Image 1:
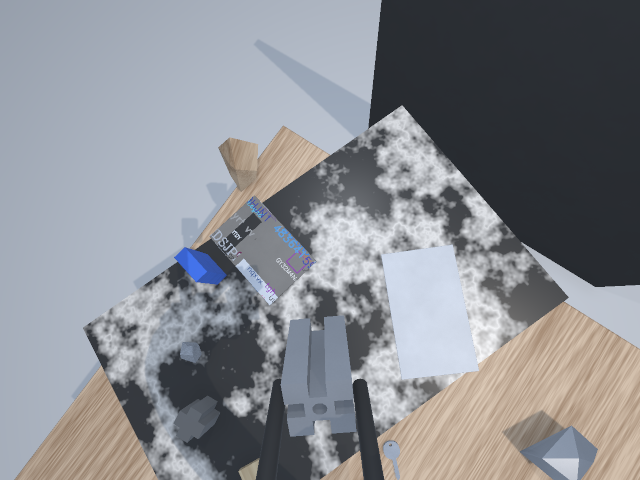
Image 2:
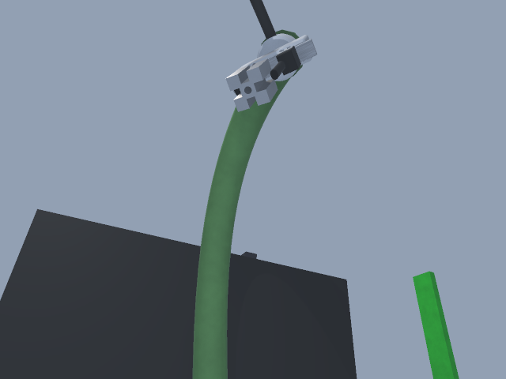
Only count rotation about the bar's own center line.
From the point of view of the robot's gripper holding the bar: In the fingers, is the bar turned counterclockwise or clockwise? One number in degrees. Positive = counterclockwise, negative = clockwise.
6

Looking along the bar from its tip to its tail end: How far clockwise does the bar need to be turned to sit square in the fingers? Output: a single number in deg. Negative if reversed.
-6
